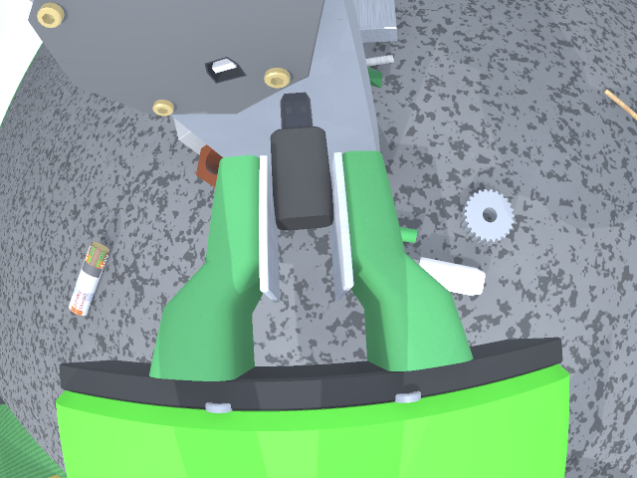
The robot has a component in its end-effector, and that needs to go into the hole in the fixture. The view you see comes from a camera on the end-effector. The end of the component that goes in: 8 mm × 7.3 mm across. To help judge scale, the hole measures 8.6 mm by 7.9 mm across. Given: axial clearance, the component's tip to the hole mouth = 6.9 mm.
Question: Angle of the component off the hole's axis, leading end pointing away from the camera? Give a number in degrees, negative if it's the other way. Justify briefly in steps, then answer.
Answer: Leading end at (295, 100)
30 mm back along its center line: (303, 205)
If it were straight, that would be at (292, 206)
The difference has a component of 1.9 px nearer to the camera
At about 1.42 px/mm, that's 1.9 / 1.42 = 1.3 mm
Its back end leans asin(1.3 / 30) = 2° that way, so its leading end points further from the camera
=> +2

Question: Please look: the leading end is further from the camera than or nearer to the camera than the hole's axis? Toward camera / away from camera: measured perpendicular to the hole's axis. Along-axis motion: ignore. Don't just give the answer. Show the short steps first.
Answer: Leading end at (295, 100), hole at (223, 70)
Gap along the axis ≈ 6.9 mm
Pushed straight in, it lands at (296, 81)
Its miss has a component of 5.4 px further from the camera
Scale that way ≈ 2.28 px/mm
Offset = 5.4 / 2.28 = 2.4 mm
=> further

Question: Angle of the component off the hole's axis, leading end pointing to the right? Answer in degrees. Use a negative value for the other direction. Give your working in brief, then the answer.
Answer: Leading end at (295, 100)
30 mm back along its center line: (303, 205)
If it were straight, that would be at (292, 206)
The difference has a component of 10.6 px to the right
At about 4.26 px/mm, that's 10.6 / 4.26 = 2.5 mm
Its back end leans asin(2.5 / 30) = 5° that way, so its leading end points to the left
=> -5

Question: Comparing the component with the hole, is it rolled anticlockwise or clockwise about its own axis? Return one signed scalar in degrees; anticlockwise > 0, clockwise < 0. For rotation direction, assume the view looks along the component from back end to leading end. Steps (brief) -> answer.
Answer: Across its leading end, its midline runs from (280, 101) to (310, 99)
Matched to the hole, that would run from (281, 104) to (309, 97)
So it's rolled about 16° clockwise
=> -16
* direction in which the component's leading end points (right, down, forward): [-0.09, -0.97, 0.22]
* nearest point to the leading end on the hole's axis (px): (219, 89)
